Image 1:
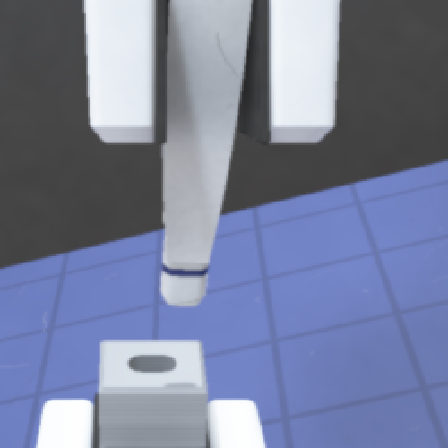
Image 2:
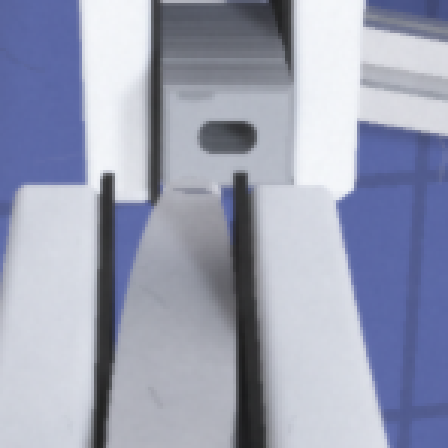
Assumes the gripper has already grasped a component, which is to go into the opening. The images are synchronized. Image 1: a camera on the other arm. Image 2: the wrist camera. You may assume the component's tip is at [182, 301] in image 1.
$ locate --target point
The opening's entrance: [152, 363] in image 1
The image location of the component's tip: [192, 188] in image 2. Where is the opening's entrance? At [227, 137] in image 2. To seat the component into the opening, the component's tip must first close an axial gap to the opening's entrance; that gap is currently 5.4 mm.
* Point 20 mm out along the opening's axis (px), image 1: [153, 165]
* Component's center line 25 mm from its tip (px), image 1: [203, 46]
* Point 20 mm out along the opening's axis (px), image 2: [241, 246]
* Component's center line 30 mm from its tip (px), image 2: [177, 379]
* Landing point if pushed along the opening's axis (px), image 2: [190, 161]
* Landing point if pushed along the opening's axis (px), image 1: [181, 351]
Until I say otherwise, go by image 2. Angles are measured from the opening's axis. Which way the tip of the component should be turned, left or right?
It should be turned to the left.
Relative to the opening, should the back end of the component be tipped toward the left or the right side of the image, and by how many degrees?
Toward the right side, 3 degrees
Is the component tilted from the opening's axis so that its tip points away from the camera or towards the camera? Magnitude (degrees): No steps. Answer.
Away, 1°
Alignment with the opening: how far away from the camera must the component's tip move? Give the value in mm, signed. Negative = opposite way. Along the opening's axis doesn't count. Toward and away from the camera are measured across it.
-1.5
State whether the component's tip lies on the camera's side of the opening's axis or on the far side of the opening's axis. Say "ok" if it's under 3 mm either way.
ok
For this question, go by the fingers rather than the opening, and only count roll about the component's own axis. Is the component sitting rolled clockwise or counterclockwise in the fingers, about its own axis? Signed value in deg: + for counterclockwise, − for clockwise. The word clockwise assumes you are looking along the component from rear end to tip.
0
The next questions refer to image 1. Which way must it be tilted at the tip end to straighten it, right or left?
right
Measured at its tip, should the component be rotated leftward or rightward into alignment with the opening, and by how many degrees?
Rightward, 3°
